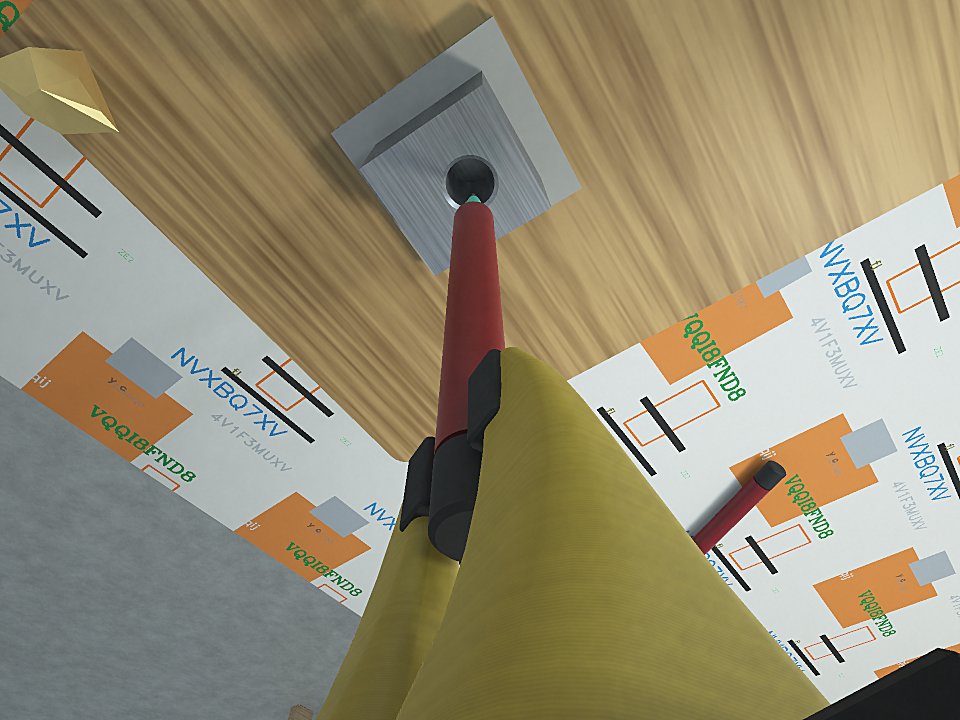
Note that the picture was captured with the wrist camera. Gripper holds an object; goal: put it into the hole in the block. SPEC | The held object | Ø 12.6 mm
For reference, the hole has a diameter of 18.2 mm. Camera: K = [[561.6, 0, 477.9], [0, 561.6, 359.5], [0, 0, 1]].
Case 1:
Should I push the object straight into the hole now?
Yes. It's lined up and straight, so push it straight in.
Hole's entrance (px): (470, 184)
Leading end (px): (473, 195)
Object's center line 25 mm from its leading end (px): (473, 219)
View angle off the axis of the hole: 16 degrees
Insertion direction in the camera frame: [0.00, -0.55, 0.84]
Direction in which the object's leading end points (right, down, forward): [-0.01, -0.55, 0.84]
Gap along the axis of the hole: 10 mm
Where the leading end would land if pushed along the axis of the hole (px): (473, 186)
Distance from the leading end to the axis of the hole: 2 mm
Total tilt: 0 degrees
